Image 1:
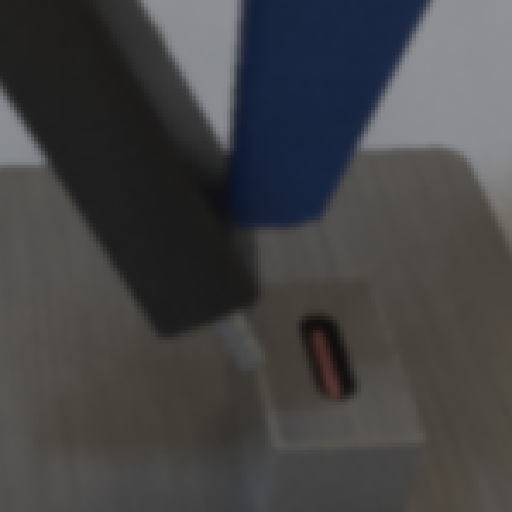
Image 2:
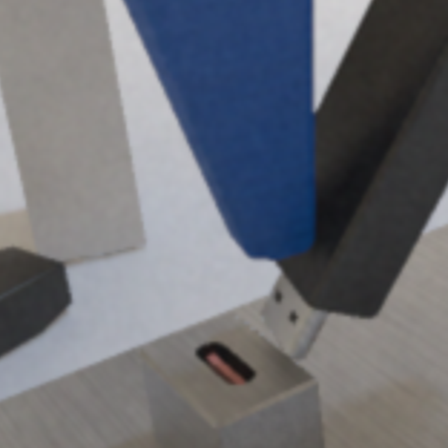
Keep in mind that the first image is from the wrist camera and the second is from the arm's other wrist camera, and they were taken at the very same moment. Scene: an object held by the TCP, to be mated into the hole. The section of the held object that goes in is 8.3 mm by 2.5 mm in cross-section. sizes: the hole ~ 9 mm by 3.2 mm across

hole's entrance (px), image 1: (327, 355)
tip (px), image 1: (250, 337)
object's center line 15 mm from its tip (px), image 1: (160, 186)
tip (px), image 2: (281, 336)
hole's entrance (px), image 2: (225, 362)
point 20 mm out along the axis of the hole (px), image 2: (197, 173)
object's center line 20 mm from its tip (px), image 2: (372, 161)
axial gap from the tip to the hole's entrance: 1.1 mm
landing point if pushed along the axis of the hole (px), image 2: (282, 346)
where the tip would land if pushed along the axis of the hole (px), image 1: (249, 347)
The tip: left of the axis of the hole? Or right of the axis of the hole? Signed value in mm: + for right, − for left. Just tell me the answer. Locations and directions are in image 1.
-5.9
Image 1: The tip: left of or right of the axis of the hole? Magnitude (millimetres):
left, 5.9 mm
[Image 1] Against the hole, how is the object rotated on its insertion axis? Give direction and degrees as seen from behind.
Clockwise 6°
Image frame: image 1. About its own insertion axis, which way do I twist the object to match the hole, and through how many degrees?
Counterclockwise, through 6 degrees.
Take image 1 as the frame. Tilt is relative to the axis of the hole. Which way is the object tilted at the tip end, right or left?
Right
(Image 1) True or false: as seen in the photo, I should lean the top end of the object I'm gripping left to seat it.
False
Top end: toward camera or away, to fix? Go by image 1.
toward
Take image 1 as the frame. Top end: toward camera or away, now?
away
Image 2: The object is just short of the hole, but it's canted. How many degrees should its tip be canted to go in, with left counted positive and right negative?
-31°
